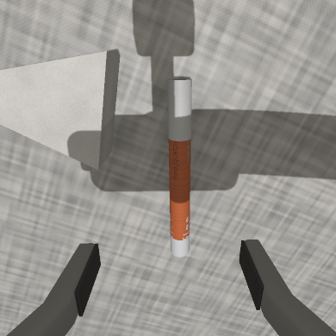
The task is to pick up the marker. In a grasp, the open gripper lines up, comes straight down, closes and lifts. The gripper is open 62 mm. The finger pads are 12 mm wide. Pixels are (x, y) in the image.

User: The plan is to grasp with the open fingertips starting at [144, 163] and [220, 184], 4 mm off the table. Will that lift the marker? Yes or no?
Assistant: Yes
